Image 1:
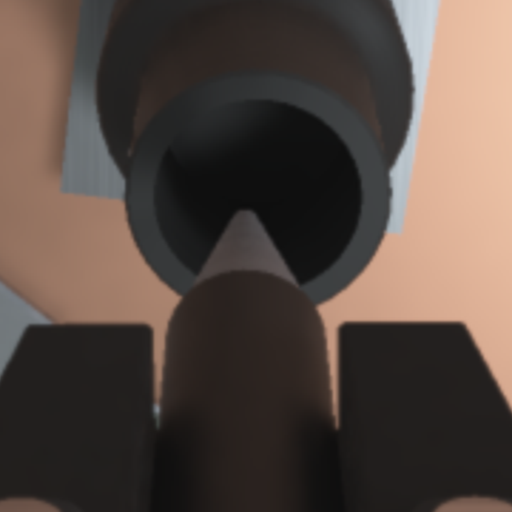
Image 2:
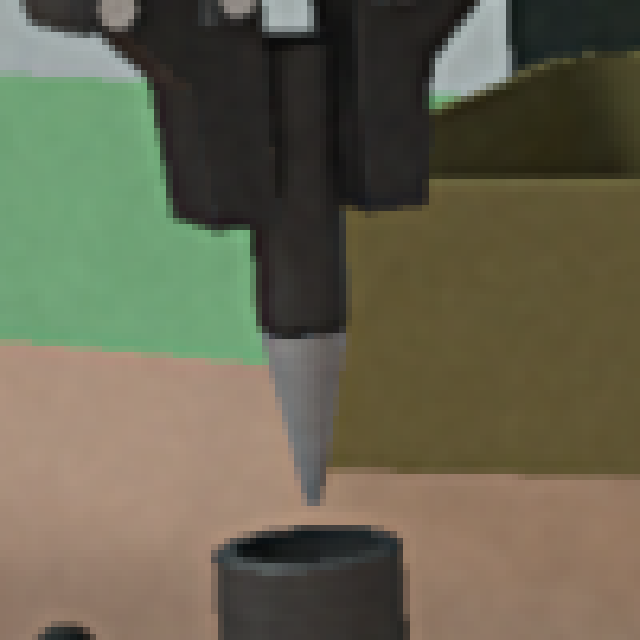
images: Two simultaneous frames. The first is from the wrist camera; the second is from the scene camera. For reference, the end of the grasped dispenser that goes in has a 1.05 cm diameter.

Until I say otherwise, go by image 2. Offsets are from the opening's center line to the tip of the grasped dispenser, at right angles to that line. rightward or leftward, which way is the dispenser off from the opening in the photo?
rightward
